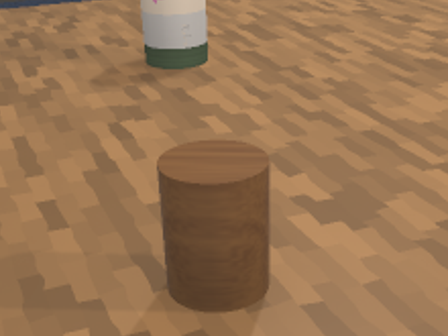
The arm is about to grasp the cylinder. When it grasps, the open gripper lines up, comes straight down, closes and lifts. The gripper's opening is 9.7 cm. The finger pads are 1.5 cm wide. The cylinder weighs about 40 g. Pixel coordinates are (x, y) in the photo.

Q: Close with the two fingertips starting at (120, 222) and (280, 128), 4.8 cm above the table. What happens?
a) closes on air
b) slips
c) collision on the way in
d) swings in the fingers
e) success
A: e
